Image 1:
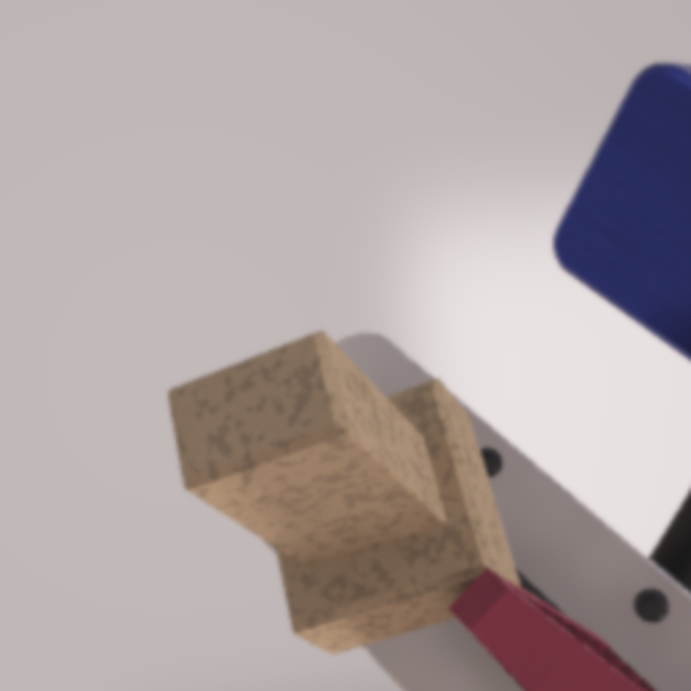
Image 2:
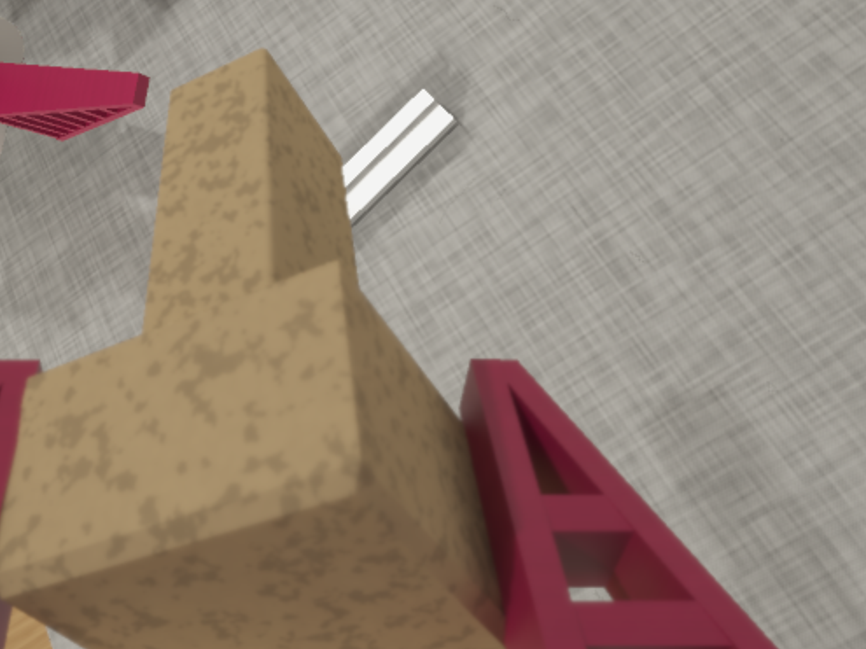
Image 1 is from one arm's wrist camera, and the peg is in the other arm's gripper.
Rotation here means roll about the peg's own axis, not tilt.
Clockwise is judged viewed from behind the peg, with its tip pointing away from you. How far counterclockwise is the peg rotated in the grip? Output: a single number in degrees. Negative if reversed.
30

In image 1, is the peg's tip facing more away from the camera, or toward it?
Toward

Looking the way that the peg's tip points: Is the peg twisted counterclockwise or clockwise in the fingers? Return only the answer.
Counterclockwise
